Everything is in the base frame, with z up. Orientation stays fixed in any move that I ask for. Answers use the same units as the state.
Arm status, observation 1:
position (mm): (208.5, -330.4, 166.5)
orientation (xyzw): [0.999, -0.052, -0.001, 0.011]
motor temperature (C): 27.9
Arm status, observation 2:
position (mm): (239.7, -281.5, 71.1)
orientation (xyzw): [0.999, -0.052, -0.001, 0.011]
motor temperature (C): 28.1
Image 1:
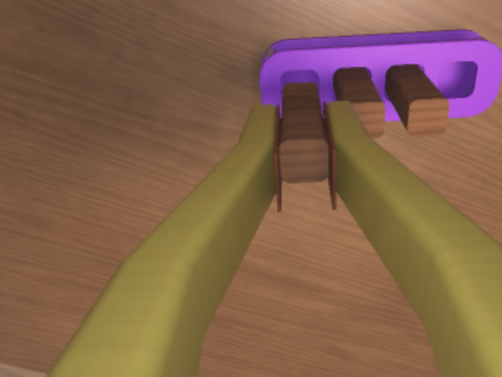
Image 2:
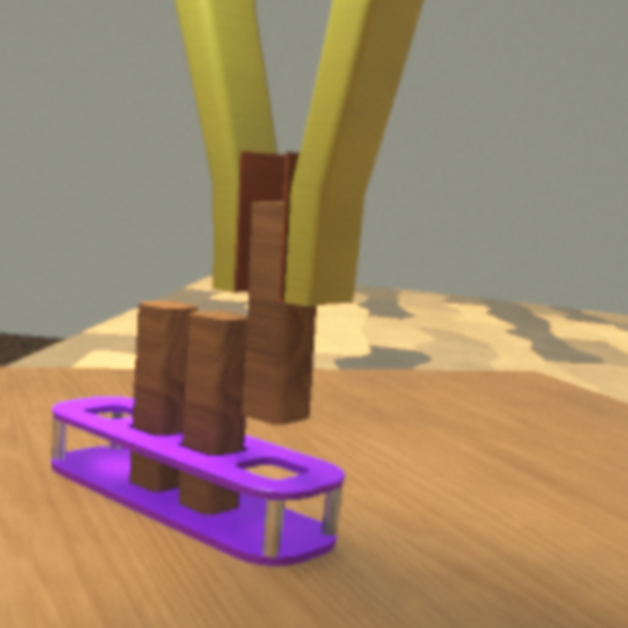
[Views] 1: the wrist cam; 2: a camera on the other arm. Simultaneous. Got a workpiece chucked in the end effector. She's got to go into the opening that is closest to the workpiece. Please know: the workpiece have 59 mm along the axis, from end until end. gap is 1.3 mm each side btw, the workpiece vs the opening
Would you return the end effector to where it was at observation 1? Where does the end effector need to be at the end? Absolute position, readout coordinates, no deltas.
(208.5, -330.4, 166.5)
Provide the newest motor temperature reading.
28.1 C
